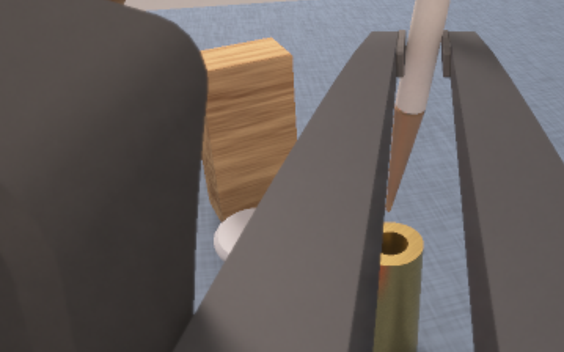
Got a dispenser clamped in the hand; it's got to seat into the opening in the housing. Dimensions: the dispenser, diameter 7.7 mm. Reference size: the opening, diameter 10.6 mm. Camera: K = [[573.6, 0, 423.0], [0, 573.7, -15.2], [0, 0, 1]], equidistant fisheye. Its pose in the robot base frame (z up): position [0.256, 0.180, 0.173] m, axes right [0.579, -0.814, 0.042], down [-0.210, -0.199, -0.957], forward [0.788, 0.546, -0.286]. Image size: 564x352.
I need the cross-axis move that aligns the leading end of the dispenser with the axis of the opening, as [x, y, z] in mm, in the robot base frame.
[0.3, -0.8, 0.0]

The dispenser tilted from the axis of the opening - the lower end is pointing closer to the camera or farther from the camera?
Farther

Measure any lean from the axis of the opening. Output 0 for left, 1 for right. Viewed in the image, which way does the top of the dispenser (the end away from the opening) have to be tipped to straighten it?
0

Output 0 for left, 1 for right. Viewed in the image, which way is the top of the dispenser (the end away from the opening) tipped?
1

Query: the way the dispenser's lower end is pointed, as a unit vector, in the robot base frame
[0.02, 0.19, -0.98]

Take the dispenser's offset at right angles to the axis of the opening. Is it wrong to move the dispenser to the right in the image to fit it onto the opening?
No

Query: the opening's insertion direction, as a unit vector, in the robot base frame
[0.00, 0.00, -1.00]
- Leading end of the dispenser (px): (388, 209)
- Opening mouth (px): (390, 243)
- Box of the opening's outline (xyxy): [372, 231, 408, 255]
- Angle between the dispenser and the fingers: 81°
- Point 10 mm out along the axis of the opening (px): (390, 218)
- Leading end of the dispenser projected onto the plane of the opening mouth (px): (387, 242)
